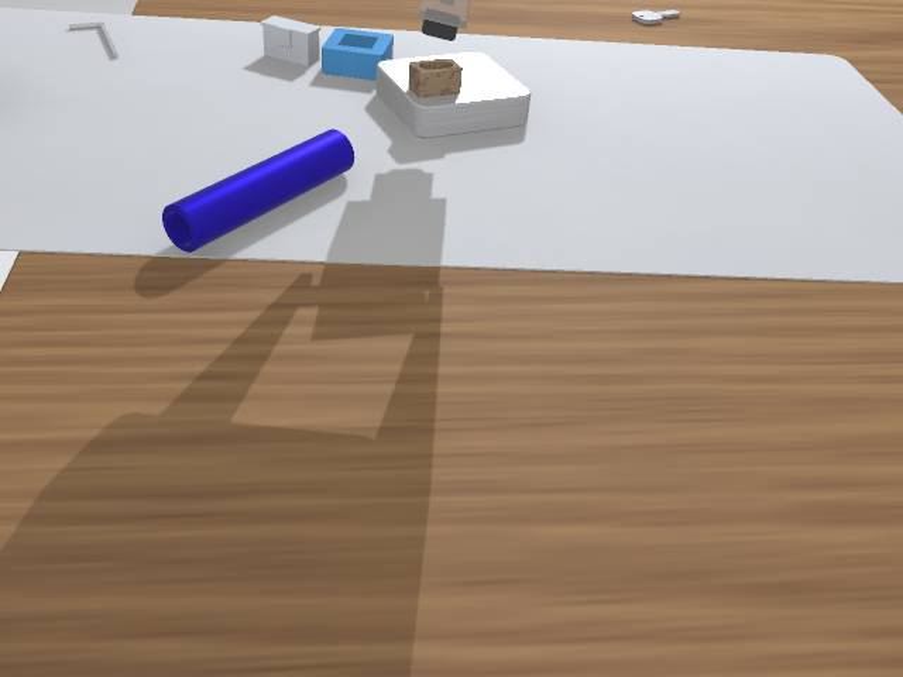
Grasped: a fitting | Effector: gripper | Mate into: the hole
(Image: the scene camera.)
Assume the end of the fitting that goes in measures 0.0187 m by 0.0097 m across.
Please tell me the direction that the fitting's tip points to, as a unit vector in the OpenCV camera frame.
[-0.24, 0.84, 0.49]

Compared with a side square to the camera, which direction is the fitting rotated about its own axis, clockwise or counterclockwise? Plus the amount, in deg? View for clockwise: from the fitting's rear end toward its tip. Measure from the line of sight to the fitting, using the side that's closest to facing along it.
Counterclockwise, 2 deg

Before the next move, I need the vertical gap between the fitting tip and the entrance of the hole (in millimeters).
16.2 mm

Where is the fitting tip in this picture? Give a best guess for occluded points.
(438, 36)

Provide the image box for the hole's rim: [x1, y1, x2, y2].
[419, 61, 452, 69]

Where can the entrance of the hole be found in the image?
(436, 65)

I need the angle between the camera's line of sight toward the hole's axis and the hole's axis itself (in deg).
69 deg

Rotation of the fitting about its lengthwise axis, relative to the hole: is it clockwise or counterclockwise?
Clockwise

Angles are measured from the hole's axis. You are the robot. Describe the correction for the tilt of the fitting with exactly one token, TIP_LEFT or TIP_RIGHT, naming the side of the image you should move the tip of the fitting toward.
TIP_RIGHT

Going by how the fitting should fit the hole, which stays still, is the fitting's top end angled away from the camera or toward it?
The top end is angled 7 degrees away from the camera.

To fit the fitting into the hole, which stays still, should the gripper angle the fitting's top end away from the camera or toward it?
Angle the top end 7 degrees toward the camera.

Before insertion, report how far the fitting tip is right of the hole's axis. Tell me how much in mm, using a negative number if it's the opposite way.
0.0

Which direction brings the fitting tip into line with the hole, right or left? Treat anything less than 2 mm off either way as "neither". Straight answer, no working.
neither

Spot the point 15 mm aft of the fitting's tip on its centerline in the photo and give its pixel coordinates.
(444, 7)

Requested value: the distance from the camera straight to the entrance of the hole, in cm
53.0 cm

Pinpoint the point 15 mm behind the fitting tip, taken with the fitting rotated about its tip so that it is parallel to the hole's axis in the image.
(439, 7)
